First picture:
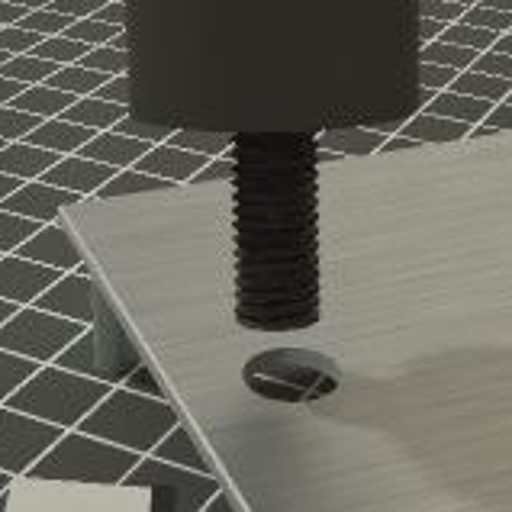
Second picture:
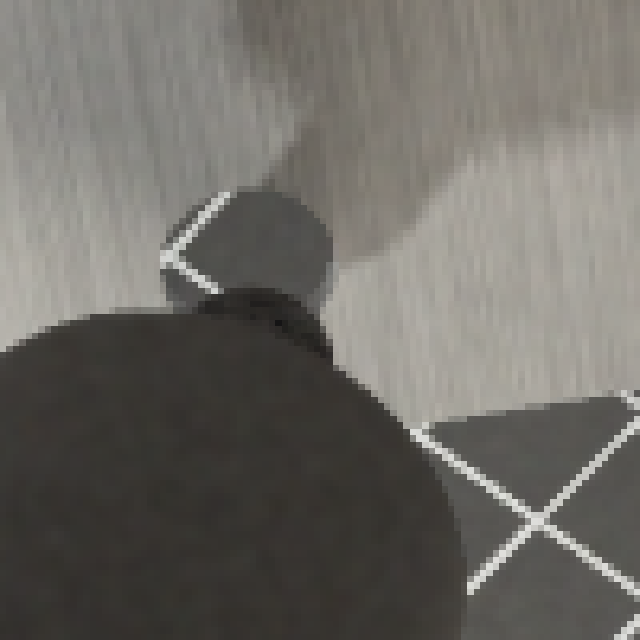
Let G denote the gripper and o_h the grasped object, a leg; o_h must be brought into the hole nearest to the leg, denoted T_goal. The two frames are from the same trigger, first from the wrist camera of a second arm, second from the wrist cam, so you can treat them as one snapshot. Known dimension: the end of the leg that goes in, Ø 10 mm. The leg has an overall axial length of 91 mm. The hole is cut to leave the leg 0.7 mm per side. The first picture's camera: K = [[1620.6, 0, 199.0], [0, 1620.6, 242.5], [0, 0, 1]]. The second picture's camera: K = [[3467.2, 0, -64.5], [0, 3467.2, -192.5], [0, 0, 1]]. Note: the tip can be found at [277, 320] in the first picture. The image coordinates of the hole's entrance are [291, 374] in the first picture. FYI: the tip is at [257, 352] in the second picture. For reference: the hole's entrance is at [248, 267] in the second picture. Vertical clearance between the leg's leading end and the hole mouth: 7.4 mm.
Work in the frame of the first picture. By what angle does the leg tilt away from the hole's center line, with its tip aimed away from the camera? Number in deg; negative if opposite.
-15

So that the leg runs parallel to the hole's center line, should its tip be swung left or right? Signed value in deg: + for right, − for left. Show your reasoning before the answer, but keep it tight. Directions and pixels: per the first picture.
Tip at [277, 320]
30 mm back along its center line: [272, 54]
If it were straight, that would be at [282, 72]
The difference has a component of 10.6 px left
At about 9.43 px/mm, that's 10.6 / 9.43 = 1.1 mm
Its tail end leans asin(1.1 / 30) = 2° that way, so its tip points right
So: -2

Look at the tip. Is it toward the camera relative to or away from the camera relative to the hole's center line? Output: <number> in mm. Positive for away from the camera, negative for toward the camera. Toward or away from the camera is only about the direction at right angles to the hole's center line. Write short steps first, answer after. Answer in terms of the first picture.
The first picture: tip at [277, 320], hole at [291, 374]
The second picture: tip at [257, 352], hole at [248, 267]
Let g be the gap along the axis, d the offset away from the first picture's camera, and s the offset to the right in the first picture
s ≈ -1.8 mm
In the first picture it looks 6.0 mm out along the axis: 0.84 g + 0.55 d = 6.0
In the second picture it looks -0.4 mm across the axis (right is positive): -0.92 d + 0.4 s = -0.4
Solving: g = 7.4 mm, d = -0.3 mm
So: -0.3

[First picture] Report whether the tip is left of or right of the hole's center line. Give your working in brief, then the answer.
Tip at [277, 320], hole at [291, 374]
Gap along the axis ≈ 7.4 mm
Pushed straight in, it lands at [276, 375]
Its miss has a component of 15.3 px left
Scale that way ≈ 8.71 px/mm
Offset = 15.3 / 8.71 = 1.8 mm
So: left
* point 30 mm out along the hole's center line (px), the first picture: [297, 136]
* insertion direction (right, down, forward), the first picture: [0.01, 0.88, 0.48]
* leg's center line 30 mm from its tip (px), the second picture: [163, 619]
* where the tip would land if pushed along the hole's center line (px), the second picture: [247, 292]

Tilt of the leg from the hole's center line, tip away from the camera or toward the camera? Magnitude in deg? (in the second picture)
away, 4°

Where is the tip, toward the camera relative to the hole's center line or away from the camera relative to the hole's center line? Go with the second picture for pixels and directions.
away
